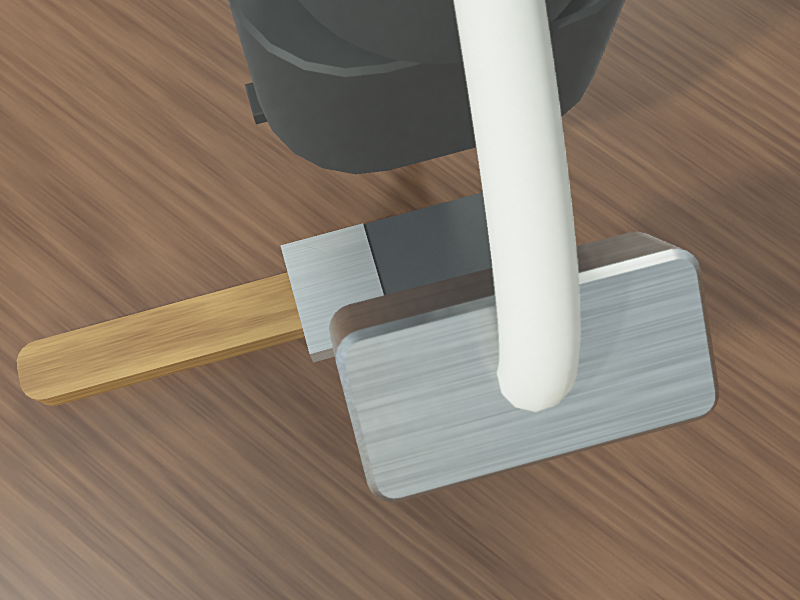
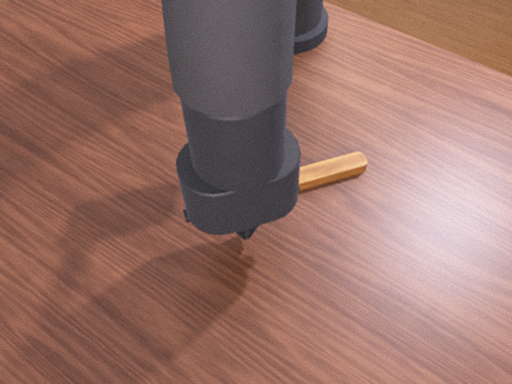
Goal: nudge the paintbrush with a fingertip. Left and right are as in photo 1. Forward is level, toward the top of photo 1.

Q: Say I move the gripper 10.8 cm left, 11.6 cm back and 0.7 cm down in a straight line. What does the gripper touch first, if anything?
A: The paintbrush
